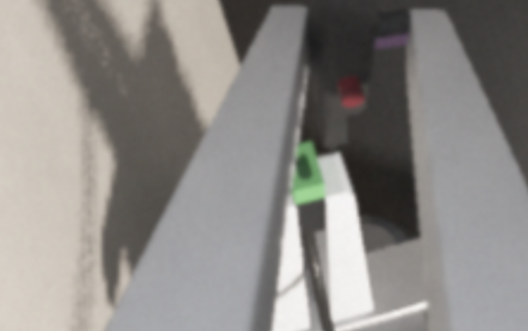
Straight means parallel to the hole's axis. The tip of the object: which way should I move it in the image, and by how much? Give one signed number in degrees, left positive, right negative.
-3°
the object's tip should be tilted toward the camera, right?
no
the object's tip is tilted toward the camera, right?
yes
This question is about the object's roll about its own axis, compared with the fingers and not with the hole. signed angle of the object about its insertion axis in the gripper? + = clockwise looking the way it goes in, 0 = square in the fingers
-15°
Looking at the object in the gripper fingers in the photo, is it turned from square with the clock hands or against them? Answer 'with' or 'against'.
against
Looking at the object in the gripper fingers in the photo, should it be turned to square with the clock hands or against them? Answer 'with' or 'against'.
with
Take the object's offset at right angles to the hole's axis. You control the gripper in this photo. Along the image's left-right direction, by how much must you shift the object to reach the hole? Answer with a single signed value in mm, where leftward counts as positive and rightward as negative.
+5 mm
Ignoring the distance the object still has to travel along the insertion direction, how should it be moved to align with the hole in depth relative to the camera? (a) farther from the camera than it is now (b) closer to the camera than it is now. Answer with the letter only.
b
